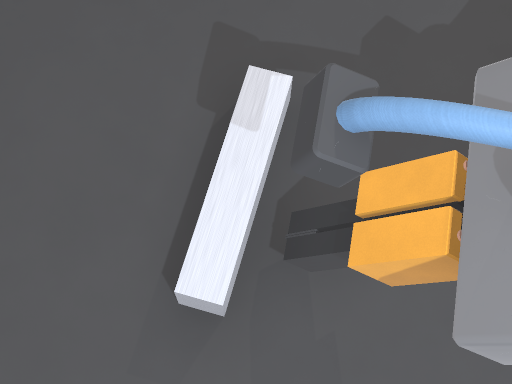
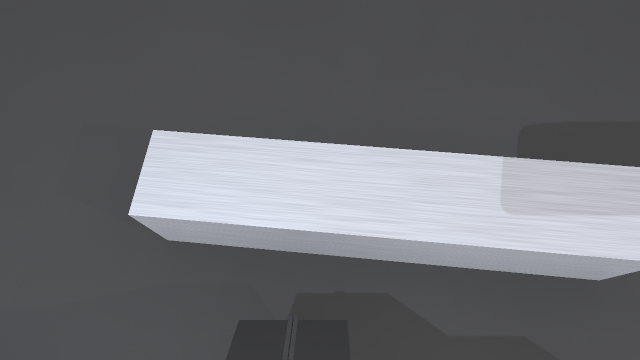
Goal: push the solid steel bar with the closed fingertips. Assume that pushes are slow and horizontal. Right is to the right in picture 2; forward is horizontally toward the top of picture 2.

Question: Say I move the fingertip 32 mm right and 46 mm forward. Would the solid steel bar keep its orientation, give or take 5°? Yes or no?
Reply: Yes

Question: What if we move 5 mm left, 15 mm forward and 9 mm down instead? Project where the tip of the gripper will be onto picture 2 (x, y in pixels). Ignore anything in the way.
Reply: (283, 297)
